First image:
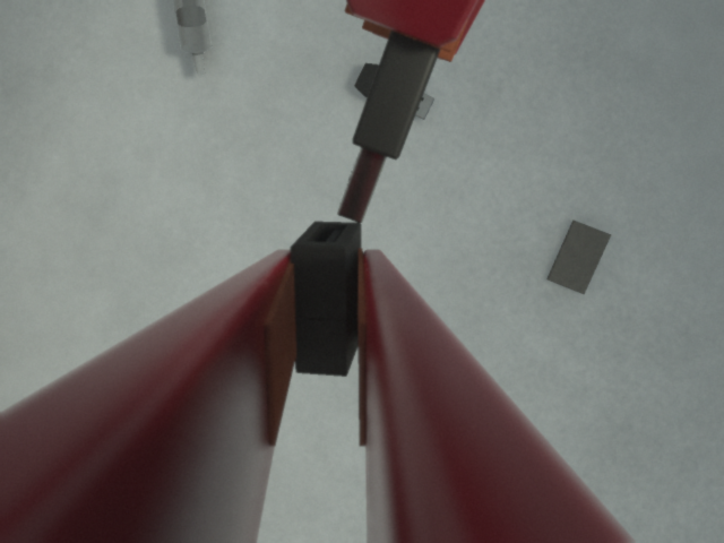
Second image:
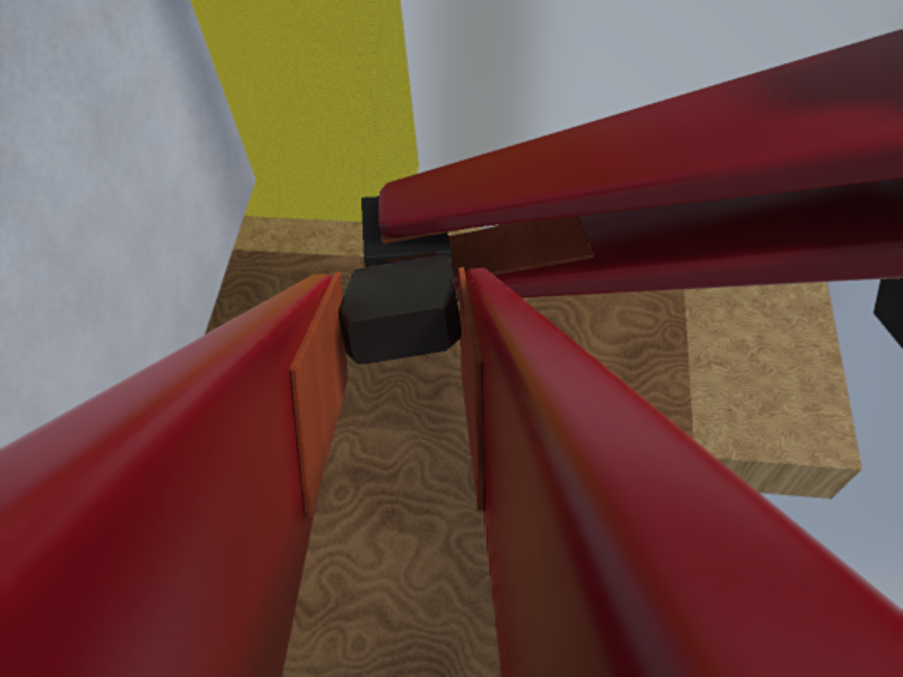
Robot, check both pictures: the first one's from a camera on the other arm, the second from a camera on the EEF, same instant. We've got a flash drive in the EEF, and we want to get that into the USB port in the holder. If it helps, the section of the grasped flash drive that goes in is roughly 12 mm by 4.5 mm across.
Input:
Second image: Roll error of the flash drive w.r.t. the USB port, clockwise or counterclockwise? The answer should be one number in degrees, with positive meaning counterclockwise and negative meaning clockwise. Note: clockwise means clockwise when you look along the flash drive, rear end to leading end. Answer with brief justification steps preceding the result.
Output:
Across its leading end, its midline runs from (374, 272) to (437, 262)
Matched to the USB port, that would run from (374, 268) to (438, 266)
So it's rolled about 7° counterclockwise
Final answer: 7
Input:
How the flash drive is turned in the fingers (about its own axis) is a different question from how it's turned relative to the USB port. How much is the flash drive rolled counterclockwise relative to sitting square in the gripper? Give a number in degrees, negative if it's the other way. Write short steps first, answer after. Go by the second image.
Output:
Across its leading end, its midline runs from (374, 272) to (437, 262)
Square in the fingers, that would run from (374, 268) to (438, 266)
So it's rolled about 7° counterclockwise
Final answer: 7
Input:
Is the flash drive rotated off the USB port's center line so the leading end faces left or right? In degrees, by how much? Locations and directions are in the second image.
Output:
3° right
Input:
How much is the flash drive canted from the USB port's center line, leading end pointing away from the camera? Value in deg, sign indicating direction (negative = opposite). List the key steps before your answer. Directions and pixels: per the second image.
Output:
If it were straight, the flash drive would be seen about 33° from end-on
It's seen about 13° from end-on
Its rear end leans 33 - 13 = 20° toward the camera, so its leading end points away from the camera
Final answer: 20
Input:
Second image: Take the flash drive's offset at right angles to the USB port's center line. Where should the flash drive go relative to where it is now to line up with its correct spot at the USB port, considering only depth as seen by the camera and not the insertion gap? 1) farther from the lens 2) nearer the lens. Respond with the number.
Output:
1
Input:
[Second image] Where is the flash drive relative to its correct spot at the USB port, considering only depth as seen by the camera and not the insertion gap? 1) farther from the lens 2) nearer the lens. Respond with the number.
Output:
2
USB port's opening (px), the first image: (327, 232)
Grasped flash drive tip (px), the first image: (350, 212)
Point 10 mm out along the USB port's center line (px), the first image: (326, 176)
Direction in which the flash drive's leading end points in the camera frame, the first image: [-0.34, 0.90, 0.28]
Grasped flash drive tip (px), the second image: (406, 267)
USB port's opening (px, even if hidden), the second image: (408, 274)
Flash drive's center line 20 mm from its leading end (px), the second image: (403, 295)
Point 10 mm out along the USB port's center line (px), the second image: (412, 304)
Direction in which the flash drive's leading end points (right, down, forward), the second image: [-0.02, -0.31, 0.95]
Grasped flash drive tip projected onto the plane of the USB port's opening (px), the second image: (404, 256)
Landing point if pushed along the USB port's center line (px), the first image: (350, 232)
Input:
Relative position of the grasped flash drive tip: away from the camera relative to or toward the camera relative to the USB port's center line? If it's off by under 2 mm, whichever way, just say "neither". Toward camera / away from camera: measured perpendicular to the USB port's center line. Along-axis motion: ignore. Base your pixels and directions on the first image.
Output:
neither
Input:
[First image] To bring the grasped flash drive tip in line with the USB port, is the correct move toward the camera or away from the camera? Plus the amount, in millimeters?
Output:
0.2 mm away
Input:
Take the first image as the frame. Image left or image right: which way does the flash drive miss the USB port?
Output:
Image right
